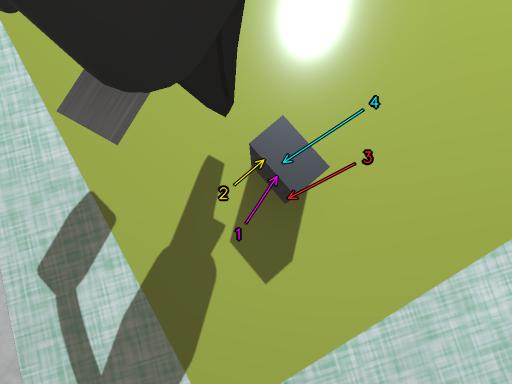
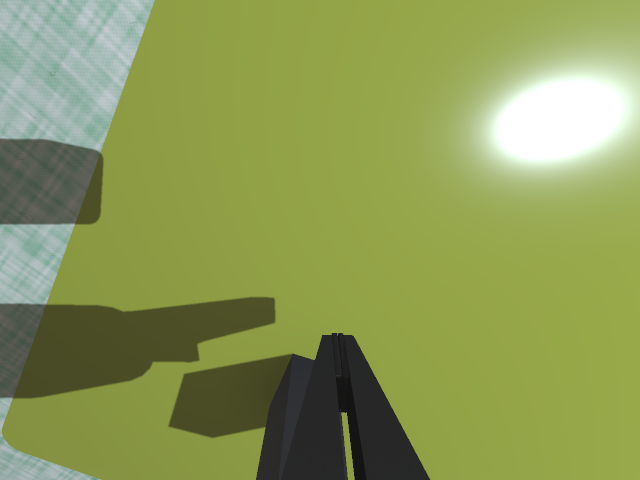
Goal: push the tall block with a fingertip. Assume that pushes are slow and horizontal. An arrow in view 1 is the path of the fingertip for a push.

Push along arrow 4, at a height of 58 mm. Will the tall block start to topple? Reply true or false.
true
